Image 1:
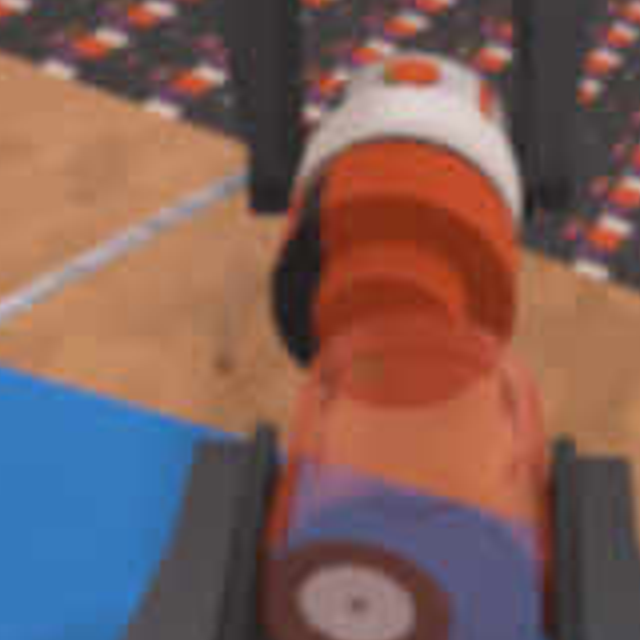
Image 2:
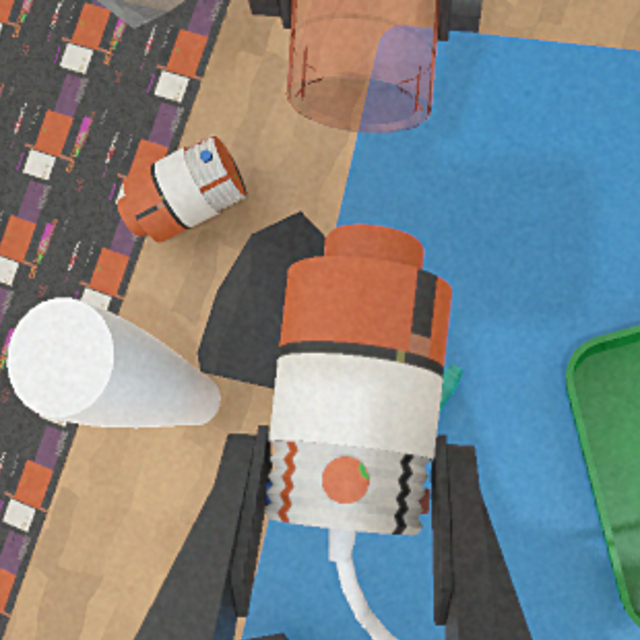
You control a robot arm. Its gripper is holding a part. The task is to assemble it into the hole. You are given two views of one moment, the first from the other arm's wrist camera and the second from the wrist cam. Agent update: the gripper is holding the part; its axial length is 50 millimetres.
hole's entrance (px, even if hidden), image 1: (420, 422)
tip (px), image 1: (386, 340)
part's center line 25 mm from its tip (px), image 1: (403, 234)
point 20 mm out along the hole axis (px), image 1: (427, 335)
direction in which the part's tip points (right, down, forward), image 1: [-0.03, 0.64, -0.77]
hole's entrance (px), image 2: (359, 107)
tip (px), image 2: (375, 242)
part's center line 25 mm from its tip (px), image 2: (359, 383)
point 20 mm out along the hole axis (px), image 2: (349, 227)
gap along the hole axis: 21.7 mm
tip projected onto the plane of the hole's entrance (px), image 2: (385, 113)
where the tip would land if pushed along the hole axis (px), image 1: (374, 434)

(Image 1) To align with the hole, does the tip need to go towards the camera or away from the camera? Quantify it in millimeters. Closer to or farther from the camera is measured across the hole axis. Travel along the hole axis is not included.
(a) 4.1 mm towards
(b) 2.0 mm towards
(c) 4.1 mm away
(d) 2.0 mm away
b

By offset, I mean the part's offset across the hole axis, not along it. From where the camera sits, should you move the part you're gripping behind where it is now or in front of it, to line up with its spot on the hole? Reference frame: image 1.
In front

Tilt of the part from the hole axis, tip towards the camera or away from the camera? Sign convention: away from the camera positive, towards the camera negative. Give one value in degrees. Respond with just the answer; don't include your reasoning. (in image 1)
6

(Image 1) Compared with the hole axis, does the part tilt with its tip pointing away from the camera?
yes

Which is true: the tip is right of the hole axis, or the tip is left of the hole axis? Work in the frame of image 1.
left
